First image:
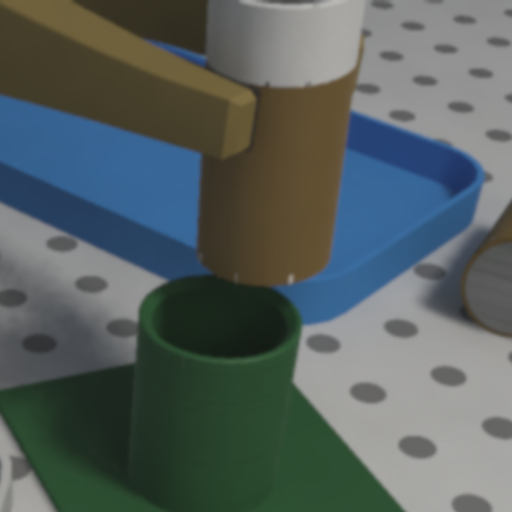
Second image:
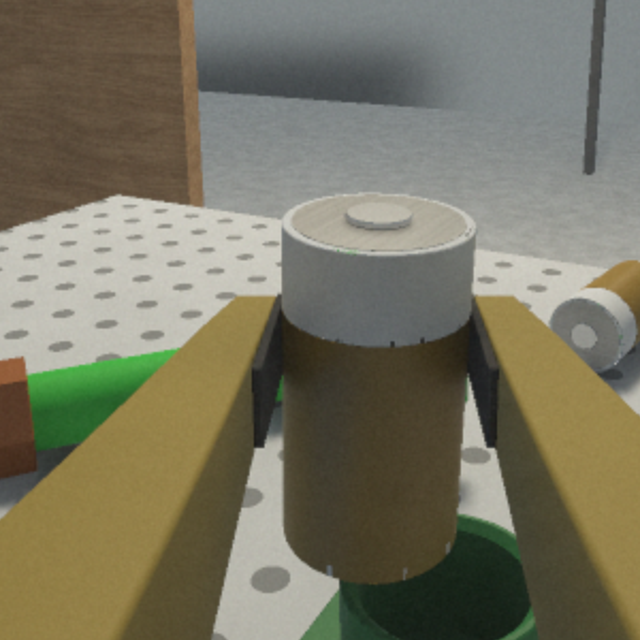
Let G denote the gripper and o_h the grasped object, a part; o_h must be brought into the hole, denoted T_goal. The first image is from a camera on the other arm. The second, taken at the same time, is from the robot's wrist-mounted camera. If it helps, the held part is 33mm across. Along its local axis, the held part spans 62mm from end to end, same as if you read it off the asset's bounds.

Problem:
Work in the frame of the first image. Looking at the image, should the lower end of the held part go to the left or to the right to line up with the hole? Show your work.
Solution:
Tip at [262, 253], hole at [220, 315]
Gap along the axis ≈ 11.1 mm
Pushed straight in, it lands at [256, 294]
Its miss has a component of 33.4 px to the right
Scale that way ≈ 4.01 px/mm
Offset = 33.4 / 4.01 = 8.3 mm
=> Left

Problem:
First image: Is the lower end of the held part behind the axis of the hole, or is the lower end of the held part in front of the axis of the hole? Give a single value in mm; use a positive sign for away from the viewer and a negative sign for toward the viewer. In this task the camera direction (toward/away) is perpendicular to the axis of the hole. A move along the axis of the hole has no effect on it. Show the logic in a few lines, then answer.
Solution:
The first image: tip at [262, 253], hole at [220, 315]
The second image: tip at [369, 523], hole at [444, 574]
Let g be the gap along the axis, d the offset away from the first image's camera, and s the offset to the right in the first image
s ≈ 8.3 mm
In the first image it looks 15.5 mm out along the axis: 0.86 g + 0.5 d - 0.01 s = 15.5
In the second image it looks 8.2 mm out along the axis: 0.78 g - 0.39 d + 0.49 s = 8.2
Solving: g = 11.2 mm, d = 11.9 mm
=> 11.9

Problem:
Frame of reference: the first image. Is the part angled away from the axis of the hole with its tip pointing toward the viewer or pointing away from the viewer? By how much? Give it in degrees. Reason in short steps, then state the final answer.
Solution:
If it were straight, the part would be seen about 63° from end-on
It's seen about 62° from end-on
Its top leans 63 - 62 = 1° toward the viewer, so its tip points away from the viewer
=> Away, 1 deg
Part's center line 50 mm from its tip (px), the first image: [282, 34]
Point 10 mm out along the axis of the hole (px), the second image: [445, 529]
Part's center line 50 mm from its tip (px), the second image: [377, 279]
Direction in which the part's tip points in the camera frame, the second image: [-0.03, 0.95, 0.30]
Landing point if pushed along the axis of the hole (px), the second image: [369, 572]
